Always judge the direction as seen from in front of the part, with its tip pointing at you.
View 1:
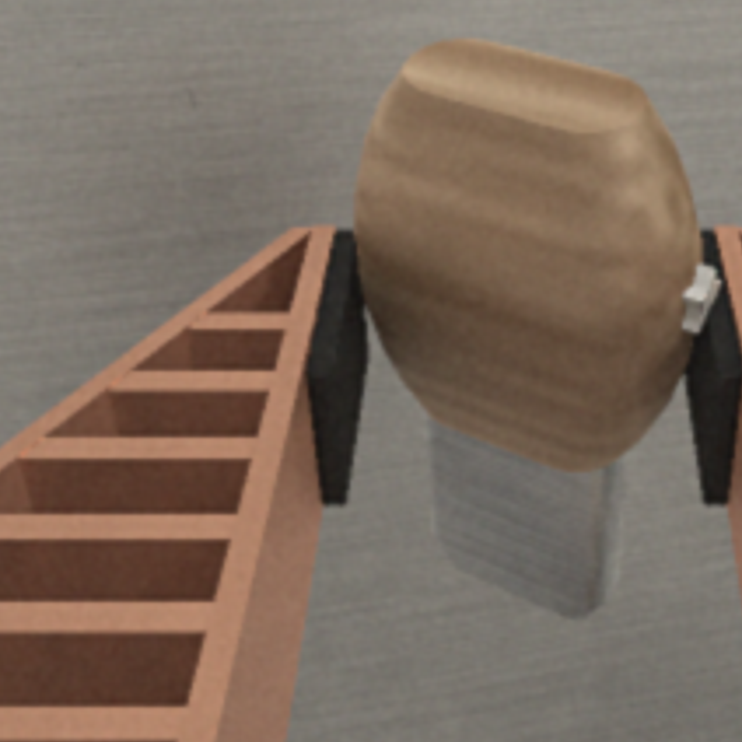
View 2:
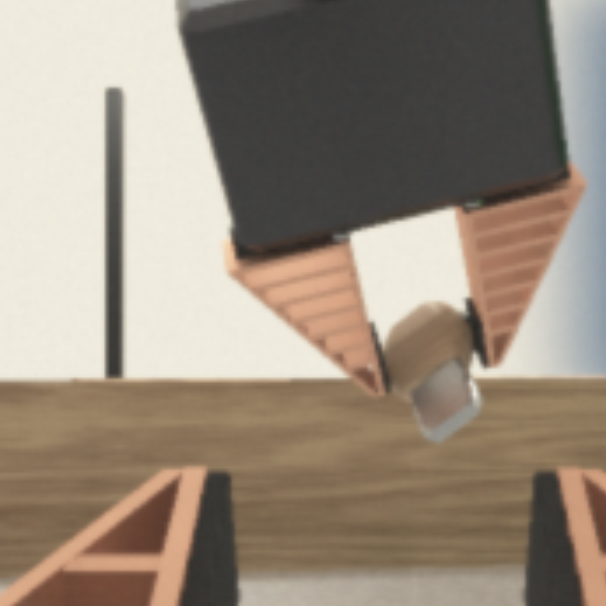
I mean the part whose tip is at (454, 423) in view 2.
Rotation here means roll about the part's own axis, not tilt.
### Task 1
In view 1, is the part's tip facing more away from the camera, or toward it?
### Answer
away

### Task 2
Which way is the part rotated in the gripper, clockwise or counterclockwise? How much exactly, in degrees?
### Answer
counterclockwise, 27 degrees

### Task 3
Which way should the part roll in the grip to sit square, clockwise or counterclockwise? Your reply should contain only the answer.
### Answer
clockwise
